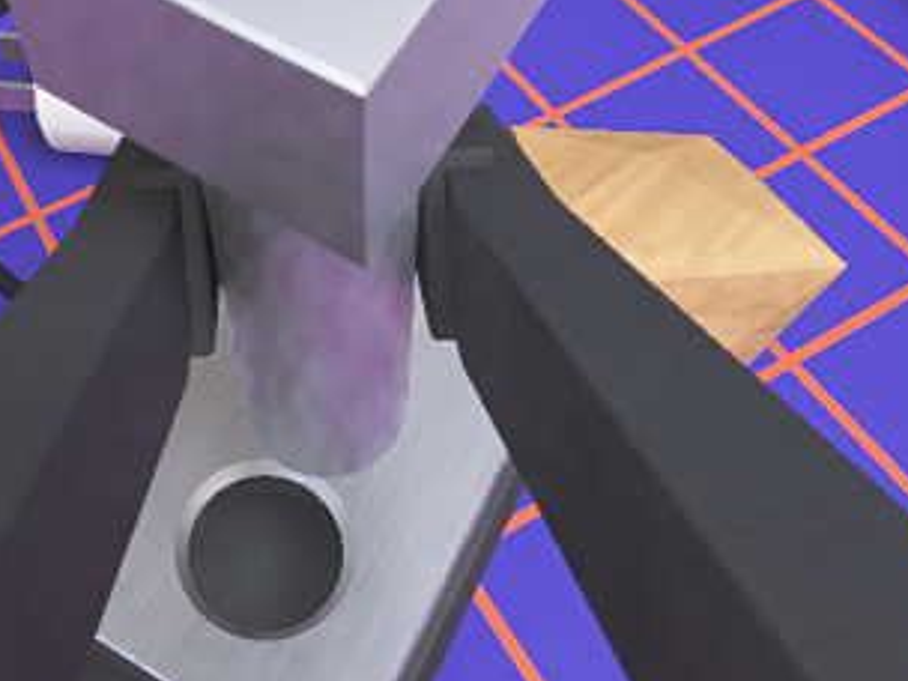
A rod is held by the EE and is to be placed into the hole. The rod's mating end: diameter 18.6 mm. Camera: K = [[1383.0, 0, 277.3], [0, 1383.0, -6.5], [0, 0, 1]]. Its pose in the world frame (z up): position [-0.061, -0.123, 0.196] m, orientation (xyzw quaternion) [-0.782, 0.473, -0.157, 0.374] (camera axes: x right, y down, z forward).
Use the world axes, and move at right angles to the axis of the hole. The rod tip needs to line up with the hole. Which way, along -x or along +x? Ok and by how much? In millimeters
-x, 10 mm
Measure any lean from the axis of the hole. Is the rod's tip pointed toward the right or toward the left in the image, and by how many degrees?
Toward the right, 4°
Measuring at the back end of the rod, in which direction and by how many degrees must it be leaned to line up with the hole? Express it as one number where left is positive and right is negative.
-4°
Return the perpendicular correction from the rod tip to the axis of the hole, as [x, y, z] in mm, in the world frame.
[-10.2, 1.6, 0.2]
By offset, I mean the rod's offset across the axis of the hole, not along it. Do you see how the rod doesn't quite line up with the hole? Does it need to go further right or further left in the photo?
It needs to go further left.
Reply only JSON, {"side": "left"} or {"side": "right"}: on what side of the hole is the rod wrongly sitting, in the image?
{"side": "right"}
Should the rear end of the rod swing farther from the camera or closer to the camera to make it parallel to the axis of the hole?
farther
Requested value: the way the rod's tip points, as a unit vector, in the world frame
[0.11, 0.13, -0.99]
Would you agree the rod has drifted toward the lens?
No
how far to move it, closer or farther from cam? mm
closer, 8 mm
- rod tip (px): [326, 395]
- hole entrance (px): [265, 545]
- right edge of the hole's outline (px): [343, 551]
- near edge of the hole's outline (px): [259, 627]
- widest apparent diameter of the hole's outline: 158 px
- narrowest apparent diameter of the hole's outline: 156 px
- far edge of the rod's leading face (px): [329, 318]
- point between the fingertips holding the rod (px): [311, 188]
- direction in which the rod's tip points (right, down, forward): [0.05, 0.62, 0.78]
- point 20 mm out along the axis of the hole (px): [267, 474]
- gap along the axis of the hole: 23 mm
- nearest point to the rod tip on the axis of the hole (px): [267, 462]
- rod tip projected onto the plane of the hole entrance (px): [318, 482]
